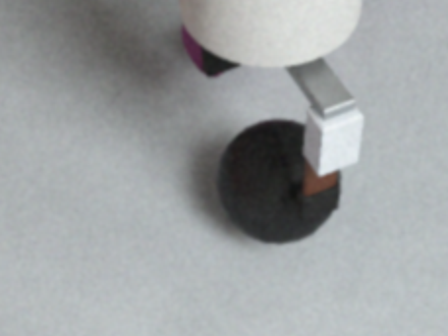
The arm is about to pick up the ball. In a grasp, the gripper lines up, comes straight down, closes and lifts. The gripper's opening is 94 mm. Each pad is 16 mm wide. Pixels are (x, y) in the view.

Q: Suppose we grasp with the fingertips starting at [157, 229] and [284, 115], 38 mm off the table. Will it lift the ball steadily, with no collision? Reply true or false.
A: false
